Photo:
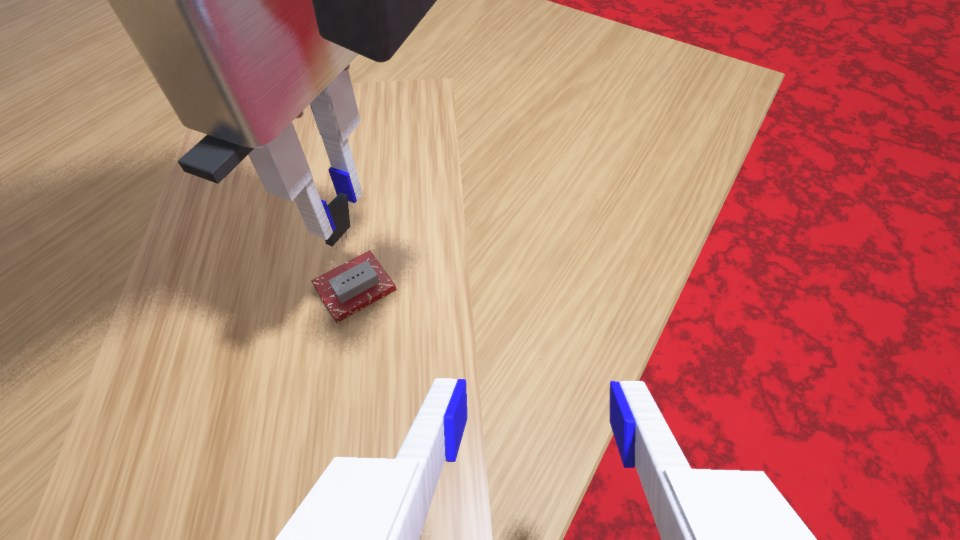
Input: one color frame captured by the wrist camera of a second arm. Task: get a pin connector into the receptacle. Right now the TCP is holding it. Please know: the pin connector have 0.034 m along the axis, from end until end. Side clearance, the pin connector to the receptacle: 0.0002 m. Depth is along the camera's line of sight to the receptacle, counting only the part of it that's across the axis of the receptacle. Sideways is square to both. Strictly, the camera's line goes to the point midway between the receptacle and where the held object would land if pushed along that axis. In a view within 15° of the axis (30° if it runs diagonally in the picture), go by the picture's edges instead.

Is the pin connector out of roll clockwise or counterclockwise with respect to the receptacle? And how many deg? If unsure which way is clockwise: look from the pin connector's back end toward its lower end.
Counterclockwise, 32°

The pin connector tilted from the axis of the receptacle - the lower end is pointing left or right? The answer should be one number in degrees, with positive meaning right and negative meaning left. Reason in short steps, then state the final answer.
Lower end at (339,245)
30 mm back along its center line: (334,208)
If it were straight, that would be at (326,211)
The difference has a component of 8.7 px right
At about 1.88 px/mm, that's 8.7 / 1.88 = 4.6 mm
Its back end leans asin(4.6 / 30) = 9° that way, so its lower end points left
Final answer: -9
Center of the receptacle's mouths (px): (353,277)
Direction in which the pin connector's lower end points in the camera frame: [-0.12, 0.64, 0.76]
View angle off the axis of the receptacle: 36°
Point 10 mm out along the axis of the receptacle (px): (349,268)
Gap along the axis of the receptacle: 35.8 mm
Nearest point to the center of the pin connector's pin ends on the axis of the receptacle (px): (340,244)
